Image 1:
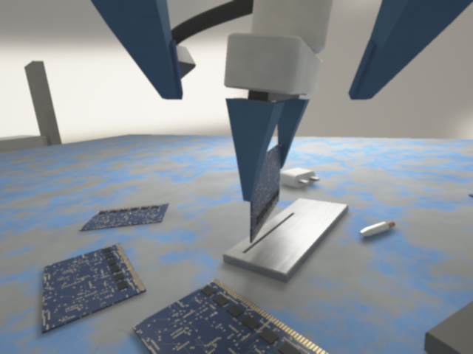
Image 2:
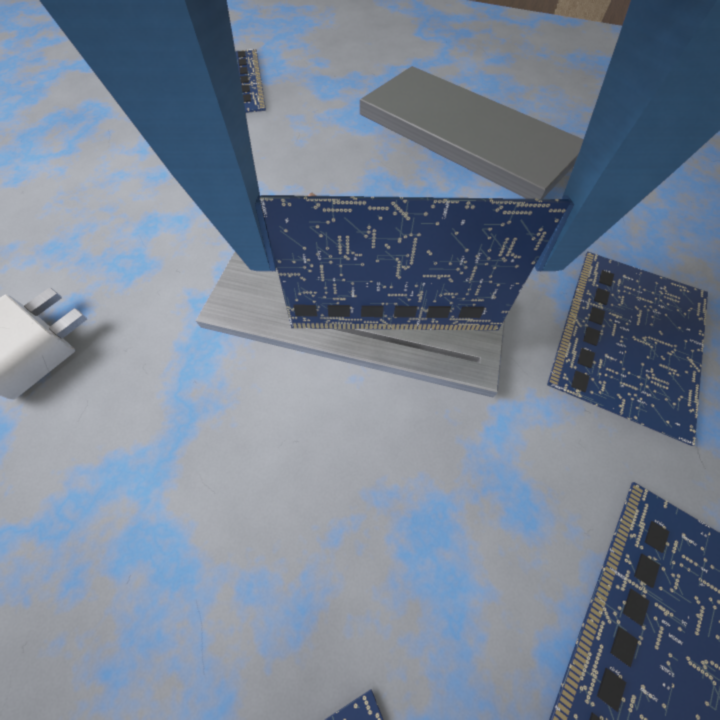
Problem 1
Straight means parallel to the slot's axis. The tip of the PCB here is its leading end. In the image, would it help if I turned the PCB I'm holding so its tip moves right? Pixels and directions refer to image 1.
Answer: Yes
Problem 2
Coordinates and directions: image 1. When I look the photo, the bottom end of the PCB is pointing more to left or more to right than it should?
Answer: left
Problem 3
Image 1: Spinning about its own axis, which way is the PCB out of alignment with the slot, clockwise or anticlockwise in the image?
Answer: It's out anticlockwise.
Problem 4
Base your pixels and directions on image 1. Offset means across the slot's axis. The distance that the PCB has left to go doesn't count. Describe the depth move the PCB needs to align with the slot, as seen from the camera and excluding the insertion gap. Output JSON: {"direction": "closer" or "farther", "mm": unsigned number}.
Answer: {"direction": "farther", "mm": 3.8}
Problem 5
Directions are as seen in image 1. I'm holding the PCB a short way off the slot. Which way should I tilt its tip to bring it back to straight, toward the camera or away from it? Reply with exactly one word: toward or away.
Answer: toward
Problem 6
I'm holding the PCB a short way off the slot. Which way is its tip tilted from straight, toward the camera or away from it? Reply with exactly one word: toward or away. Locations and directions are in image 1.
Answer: away
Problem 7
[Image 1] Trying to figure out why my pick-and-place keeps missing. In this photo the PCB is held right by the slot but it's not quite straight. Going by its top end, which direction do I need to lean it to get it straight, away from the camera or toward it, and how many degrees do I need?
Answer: Away from the camera, 2°
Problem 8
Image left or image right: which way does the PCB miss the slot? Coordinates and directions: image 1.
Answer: Image left
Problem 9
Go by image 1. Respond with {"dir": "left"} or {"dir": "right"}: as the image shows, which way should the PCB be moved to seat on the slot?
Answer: {"dir": "right"}
